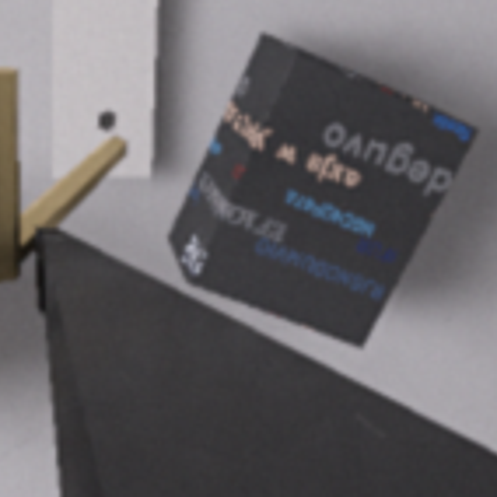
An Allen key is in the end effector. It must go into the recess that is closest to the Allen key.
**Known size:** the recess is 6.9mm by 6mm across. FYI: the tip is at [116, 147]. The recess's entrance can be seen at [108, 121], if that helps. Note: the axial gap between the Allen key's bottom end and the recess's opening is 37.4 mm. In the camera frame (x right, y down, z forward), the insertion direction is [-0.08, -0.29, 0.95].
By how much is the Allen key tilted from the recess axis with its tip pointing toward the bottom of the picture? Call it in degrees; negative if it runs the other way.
2

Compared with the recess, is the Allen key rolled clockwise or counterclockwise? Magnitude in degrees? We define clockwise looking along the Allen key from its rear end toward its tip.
Hard to tell from this view: somewhere between 15° clockwise and 21° counterclockwise. A closer look or another angle would help.

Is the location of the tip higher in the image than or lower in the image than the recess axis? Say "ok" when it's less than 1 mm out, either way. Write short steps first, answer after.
Tip at [116, 147], recess at [108, 121]
Gap along the axis ≈ 37.4 mm
Pushed straight in, it lands at [104, 114]
Its miss has a component of 7.3 px toward the top of the picture
Scale that way ≈ 3.58 px/mm
Offset = 7.3 / 3.58 = 2.0 mm
Final answer: higher

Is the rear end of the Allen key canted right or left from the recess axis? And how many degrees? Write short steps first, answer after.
Tip at [116, 147]
50 mm back along its center line: [59, 201]
If it were straight, that would be at [139, 210]
The difference has a component of 79.3 px left
At about 5.29 px/mm, that's 79.3 / 5.29 = 15.0 mm
Its rear end leans asin(15.0 / 50) = 17° that way, so its tip points right
Final answer: left, 17°
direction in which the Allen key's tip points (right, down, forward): [0.23, -0.25, 0.94]
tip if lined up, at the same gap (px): [120, 155]
